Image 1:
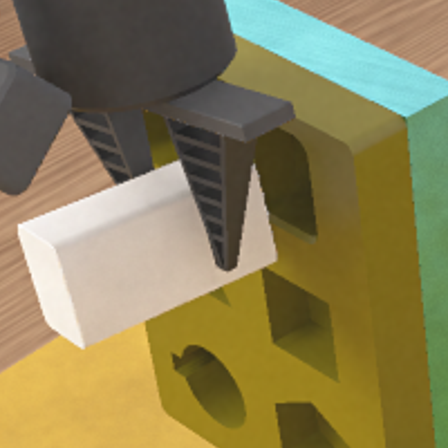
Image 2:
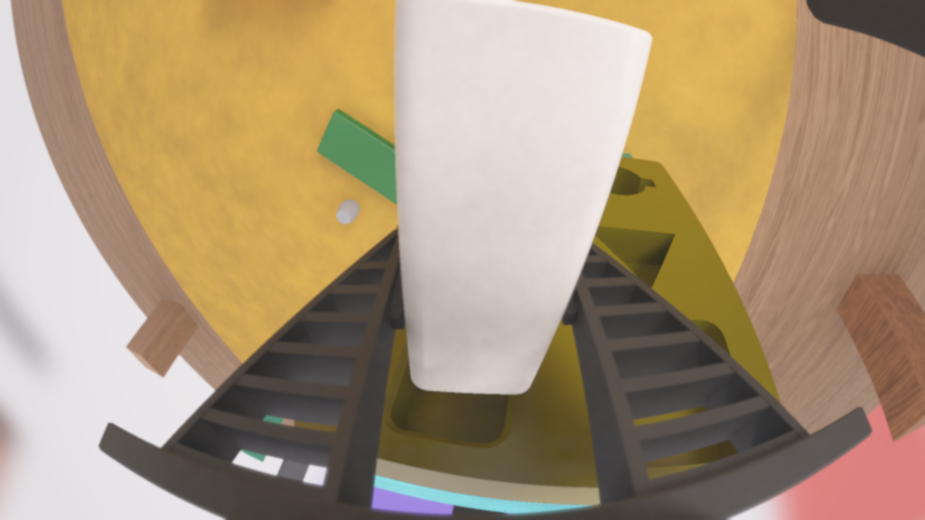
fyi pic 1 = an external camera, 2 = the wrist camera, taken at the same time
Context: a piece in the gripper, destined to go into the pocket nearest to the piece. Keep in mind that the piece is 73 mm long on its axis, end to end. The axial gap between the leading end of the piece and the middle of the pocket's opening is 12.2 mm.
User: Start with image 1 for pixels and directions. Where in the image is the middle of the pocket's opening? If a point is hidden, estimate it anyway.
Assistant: (279, 178)
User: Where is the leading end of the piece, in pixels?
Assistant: (246, 203)
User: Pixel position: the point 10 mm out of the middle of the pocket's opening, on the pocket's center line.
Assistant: (256, 190)
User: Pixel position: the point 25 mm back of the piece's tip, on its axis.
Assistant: (182, 230)
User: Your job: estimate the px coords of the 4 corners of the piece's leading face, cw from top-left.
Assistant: (214, 143), (255, 164), (279, 262), (238, 240)
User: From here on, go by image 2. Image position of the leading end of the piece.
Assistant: (472, 327)
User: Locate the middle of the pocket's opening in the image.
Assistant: (457, 368)
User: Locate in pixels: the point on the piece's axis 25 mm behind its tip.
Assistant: (482, 254)
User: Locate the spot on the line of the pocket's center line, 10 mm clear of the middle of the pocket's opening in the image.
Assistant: (454, 347)
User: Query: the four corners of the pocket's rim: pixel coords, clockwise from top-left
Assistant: (424, 309), (517, 319), (502, 443), (383, 423)
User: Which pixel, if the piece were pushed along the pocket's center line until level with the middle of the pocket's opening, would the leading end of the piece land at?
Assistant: (473, 353)
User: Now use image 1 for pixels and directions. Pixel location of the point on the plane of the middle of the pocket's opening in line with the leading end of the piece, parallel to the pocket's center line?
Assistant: (274, 188)
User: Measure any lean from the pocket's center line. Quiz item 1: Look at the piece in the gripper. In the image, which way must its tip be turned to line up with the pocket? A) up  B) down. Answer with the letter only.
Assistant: A
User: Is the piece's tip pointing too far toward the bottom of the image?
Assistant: Yes
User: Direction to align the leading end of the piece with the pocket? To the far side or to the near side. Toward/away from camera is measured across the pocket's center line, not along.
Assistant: near side
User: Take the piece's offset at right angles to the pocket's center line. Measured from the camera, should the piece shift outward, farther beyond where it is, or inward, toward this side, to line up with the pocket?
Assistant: Inward
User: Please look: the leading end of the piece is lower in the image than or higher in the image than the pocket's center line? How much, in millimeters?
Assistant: 2.1 mm lower
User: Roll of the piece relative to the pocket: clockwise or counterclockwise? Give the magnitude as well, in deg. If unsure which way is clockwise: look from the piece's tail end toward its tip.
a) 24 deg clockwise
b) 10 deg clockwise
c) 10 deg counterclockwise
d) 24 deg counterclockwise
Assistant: c
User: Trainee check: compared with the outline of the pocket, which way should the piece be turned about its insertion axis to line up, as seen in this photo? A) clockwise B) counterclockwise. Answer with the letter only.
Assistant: A
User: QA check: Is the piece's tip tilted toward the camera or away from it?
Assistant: The tip is tilted 6° toward the camera.
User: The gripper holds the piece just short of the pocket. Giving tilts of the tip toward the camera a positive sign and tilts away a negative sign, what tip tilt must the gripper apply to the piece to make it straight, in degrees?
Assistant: -6°
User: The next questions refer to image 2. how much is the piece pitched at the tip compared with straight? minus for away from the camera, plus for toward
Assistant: -2°
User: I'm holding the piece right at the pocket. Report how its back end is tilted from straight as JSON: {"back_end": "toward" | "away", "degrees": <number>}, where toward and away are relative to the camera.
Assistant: {"back_end": "toward", "degrees": 2}
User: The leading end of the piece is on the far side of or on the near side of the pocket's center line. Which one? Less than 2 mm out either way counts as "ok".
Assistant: far side
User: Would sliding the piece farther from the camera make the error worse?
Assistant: Yes
